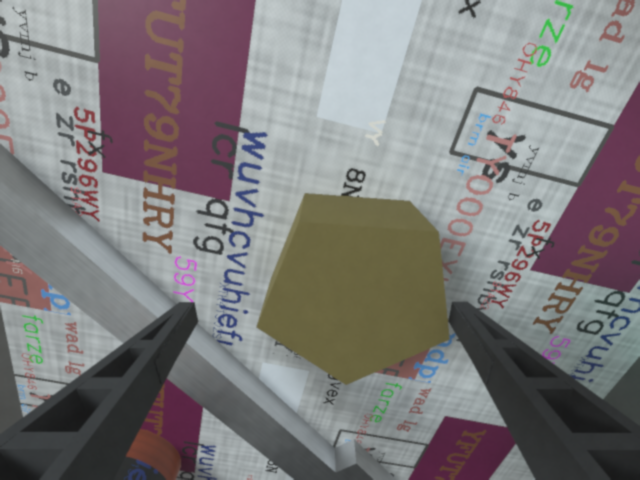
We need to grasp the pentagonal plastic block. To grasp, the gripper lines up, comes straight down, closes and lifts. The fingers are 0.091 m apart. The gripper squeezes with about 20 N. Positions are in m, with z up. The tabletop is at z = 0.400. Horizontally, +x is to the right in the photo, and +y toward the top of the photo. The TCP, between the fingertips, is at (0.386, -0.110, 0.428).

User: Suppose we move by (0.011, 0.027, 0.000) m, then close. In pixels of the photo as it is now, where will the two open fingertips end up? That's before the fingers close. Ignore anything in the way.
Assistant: (218, 244) and (498, 242)

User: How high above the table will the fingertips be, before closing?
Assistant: 0.027 m

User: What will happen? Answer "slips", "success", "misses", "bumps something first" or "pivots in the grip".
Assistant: success
